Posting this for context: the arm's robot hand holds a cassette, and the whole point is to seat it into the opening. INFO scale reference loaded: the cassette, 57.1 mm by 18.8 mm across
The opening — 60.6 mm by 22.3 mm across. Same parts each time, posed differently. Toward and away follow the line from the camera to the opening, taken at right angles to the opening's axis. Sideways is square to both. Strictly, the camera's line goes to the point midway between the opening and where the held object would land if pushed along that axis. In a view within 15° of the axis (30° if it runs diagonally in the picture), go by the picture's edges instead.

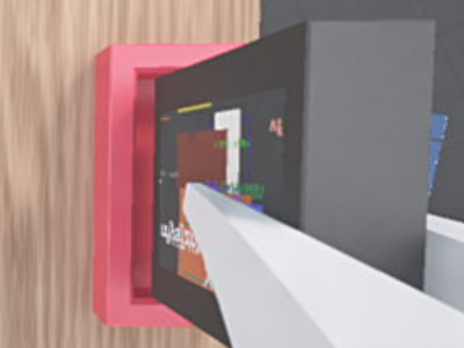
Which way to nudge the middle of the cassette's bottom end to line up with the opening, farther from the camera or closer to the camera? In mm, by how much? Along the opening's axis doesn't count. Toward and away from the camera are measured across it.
1.4 mm closer

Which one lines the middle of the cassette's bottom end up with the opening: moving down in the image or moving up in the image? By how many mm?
0.0 mm
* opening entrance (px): (179, 187)

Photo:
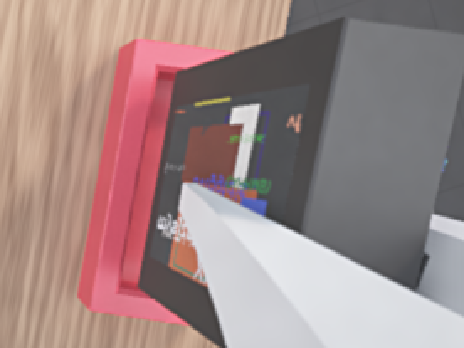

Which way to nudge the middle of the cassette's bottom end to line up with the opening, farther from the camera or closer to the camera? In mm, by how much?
0.0 mm

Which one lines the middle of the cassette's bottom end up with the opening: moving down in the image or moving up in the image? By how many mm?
0.8 mm down
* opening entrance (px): (181, 187)

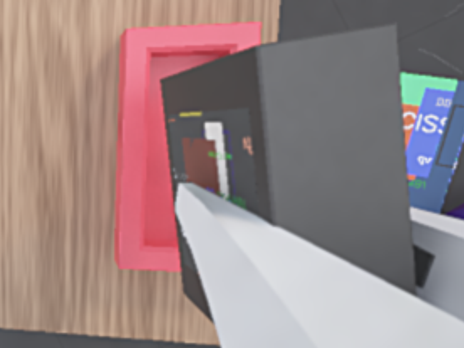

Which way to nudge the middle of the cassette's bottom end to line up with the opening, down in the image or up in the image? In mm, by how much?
7.2 mm up
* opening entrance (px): (186, 151)

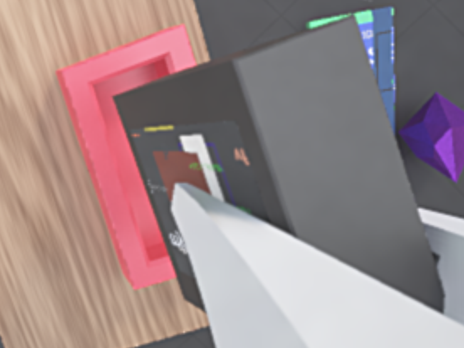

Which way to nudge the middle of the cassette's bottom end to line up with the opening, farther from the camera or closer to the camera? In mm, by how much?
1.6 mm farther

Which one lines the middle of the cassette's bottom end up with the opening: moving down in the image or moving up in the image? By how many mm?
2.1 mm up
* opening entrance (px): (158, 164)

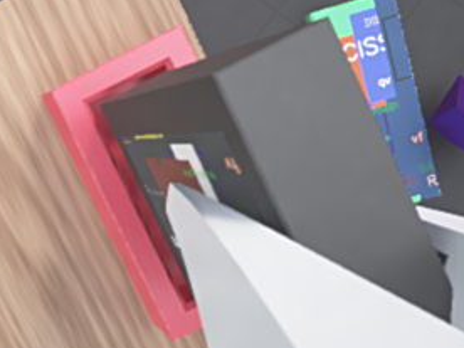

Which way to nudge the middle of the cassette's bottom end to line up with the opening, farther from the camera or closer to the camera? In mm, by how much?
0.2 mm farther

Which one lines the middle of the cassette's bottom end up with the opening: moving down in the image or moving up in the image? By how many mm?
0.0 mm
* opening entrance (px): (177, 186)

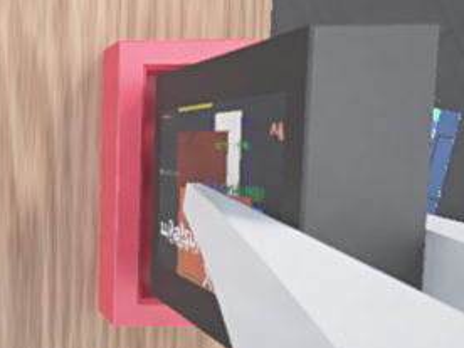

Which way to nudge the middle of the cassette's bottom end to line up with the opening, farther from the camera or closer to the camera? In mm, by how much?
0.0 mm

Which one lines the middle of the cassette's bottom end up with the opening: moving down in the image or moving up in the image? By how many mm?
0.0 mm
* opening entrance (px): (188, 186)

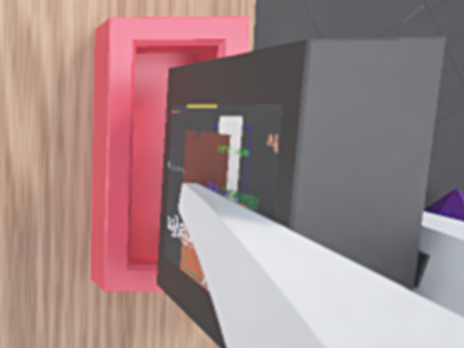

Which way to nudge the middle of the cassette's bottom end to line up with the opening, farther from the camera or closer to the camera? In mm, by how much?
3.5 mm closer

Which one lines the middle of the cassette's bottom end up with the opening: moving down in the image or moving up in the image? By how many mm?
5.5 mm up
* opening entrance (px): (175, 156)

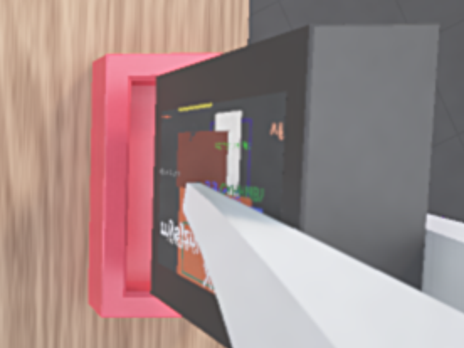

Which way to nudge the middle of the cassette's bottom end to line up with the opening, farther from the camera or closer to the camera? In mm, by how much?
0.4 mm farther

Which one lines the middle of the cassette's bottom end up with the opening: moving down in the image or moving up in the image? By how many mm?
1.4 mm down
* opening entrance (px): (170, 188)
